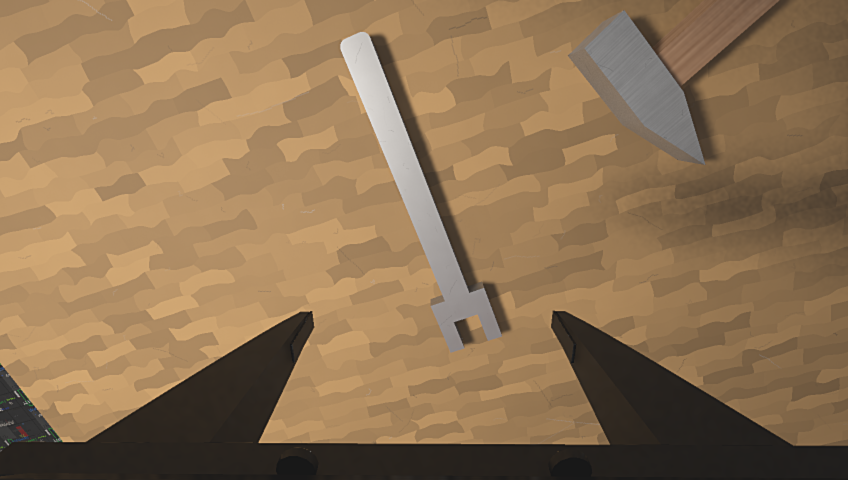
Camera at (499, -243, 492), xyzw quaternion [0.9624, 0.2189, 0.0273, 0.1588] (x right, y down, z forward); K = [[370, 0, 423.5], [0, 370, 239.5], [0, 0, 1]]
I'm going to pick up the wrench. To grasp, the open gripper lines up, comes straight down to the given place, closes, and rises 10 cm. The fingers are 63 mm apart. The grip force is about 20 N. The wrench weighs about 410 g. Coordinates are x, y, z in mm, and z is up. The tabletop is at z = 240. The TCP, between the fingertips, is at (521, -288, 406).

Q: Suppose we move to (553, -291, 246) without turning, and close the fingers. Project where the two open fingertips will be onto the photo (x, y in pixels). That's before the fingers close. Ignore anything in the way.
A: (425, 219) and (517, 218)

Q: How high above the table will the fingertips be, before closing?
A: 6 mm

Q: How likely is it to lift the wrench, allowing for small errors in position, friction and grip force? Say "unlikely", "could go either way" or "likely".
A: unlikely

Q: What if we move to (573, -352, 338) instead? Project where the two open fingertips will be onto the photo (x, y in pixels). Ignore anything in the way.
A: (406, 387) and (531, 388)

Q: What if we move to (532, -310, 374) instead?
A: (345, 331) and (517, 331)

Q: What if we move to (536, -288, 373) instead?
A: (380, 287) and (559, 287)

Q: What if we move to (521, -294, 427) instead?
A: (274, 391) and (567, 392)
